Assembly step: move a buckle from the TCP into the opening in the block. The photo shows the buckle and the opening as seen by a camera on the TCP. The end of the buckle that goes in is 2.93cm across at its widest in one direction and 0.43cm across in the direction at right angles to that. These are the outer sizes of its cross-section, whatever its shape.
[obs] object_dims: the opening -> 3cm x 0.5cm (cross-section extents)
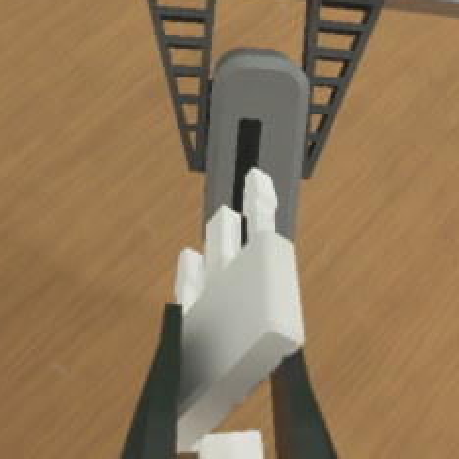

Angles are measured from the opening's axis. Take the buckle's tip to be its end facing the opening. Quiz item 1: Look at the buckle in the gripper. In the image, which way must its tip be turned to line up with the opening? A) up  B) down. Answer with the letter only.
B

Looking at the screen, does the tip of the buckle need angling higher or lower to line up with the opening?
Lower

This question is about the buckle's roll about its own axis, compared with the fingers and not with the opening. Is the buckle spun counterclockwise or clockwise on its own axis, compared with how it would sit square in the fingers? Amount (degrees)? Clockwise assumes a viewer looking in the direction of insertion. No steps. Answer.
31° clockwise
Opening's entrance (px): (245, 184)

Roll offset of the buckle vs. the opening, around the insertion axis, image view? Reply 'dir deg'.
cw 31

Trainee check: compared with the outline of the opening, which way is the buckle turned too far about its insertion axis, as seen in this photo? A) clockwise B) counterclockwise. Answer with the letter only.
A

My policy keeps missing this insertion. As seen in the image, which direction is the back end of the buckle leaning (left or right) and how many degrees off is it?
Left, 2 degrees

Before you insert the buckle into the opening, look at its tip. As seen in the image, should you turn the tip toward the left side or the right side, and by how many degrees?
The left side, 2 degrees
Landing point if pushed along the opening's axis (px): (222, 192)
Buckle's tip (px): (223, 218)

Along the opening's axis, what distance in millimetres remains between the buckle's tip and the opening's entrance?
Hard to tell from nearly end-on: about 12 to 29 mm. A look from the side would help.

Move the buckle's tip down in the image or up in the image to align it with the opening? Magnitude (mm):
1.7 mm up
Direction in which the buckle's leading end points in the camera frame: [-0.08, -0.56, 0.82]
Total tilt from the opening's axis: 18°
